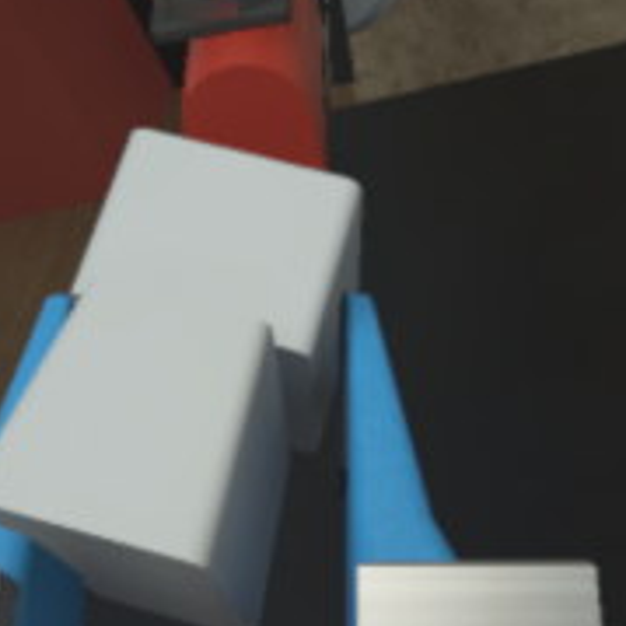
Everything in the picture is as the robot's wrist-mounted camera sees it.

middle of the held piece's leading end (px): (257, 233)
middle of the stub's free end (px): (257, 163)
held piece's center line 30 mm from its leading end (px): (163, 516)
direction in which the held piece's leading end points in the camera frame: [0.27, -0.91, 0.30]
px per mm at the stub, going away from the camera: 7.8
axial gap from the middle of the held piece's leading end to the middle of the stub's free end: 1.08 cm
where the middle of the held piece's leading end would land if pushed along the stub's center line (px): (259, 168)

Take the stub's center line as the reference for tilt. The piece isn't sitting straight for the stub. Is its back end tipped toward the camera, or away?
Away

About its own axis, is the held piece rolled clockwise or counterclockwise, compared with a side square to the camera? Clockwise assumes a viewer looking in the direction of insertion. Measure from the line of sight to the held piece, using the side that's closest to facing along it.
counterclockwise

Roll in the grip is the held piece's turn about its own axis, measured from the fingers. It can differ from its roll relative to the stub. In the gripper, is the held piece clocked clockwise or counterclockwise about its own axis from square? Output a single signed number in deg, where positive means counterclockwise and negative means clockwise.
0.5

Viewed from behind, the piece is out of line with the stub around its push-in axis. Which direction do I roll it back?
Counterclockwise
